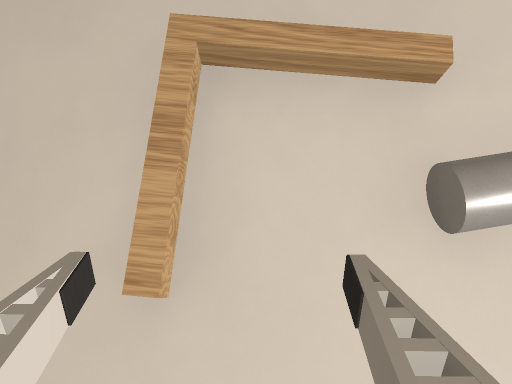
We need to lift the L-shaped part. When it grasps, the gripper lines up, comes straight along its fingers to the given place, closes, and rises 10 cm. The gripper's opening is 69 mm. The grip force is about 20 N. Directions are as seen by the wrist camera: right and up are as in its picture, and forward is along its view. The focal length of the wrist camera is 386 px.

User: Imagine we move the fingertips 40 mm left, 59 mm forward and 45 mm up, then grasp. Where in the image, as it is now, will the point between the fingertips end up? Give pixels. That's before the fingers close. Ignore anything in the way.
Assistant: (138, 135)

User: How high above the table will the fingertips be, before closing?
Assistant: 43 mm

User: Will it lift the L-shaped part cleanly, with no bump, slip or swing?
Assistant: No
